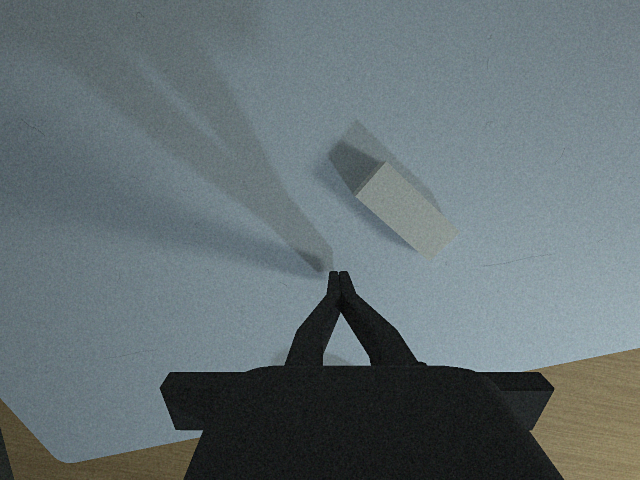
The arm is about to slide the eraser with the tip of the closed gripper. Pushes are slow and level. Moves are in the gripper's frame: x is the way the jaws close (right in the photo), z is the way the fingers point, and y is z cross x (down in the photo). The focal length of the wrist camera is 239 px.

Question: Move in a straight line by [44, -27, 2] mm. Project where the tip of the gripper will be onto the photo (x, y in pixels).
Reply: [421, 236]

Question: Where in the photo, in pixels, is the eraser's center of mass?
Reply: [405, 212]

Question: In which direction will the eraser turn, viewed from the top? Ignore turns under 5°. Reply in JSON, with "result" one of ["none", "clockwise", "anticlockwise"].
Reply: {"result": "anticlockwise"}

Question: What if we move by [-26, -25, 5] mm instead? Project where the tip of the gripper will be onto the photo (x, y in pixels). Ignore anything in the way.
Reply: [291, 237]

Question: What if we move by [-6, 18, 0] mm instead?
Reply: [327, 306]

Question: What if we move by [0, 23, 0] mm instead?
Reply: [337, 313]

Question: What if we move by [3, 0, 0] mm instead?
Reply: [344, 281]
